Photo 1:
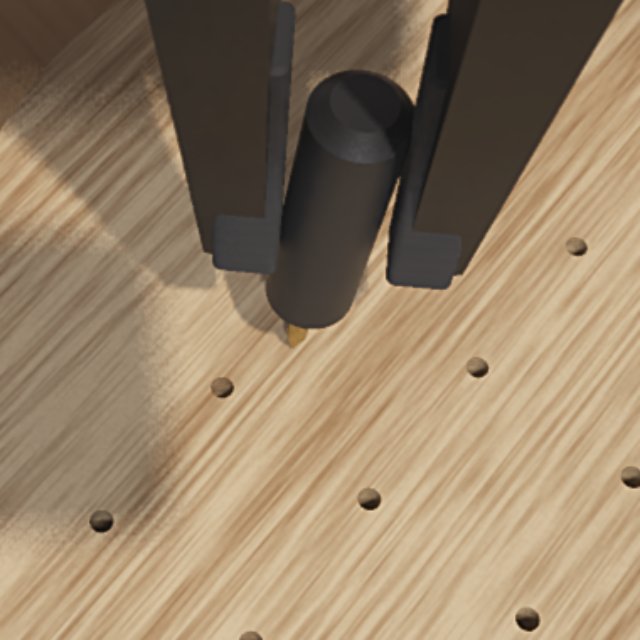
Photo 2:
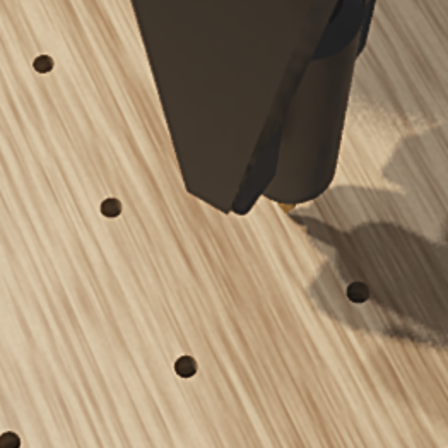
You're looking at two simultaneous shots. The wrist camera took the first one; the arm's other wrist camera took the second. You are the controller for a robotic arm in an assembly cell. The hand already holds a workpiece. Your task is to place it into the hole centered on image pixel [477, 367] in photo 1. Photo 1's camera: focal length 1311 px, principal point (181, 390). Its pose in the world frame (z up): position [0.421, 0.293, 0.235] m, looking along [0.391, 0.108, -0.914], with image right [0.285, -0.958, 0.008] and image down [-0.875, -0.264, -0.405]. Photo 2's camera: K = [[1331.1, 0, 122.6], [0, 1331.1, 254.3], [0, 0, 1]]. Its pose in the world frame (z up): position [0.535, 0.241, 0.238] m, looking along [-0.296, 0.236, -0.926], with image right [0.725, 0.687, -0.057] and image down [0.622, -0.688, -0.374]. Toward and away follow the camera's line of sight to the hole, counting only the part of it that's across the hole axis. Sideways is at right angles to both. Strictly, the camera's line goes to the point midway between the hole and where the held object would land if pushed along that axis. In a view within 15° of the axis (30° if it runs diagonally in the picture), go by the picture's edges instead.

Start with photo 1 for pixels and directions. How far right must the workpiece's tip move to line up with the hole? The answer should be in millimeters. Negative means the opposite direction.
23.3
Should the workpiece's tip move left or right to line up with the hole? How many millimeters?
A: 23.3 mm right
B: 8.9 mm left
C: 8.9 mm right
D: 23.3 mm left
A
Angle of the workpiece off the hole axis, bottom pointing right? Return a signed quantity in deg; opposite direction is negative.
-2
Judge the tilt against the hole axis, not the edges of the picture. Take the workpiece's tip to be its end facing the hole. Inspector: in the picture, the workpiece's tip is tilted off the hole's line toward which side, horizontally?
Left
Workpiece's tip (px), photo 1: (292, 347)
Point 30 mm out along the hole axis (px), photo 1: (536, 251)
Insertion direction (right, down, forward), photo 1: [-0.01, 0.41, 0.91]
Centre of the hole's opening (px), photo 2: (185, 366)
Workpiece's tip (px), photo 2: (286, 212)
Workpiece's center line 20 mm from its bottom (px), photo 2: (292, 147)
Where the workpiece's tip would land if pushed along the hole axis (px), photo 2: (285, 214)
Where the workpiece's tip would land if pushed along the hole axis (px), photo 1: (292, 348)
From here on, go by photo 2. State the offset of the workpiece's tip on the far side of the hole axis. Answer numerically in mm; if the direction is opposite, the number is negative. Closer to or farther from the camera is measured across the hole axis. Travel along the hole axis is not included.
21.3
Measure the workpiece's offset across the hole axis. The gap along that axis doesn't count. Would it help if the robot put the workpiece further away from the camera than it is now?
No
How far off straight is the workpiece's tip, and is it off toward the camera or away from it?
2°, away from the camera
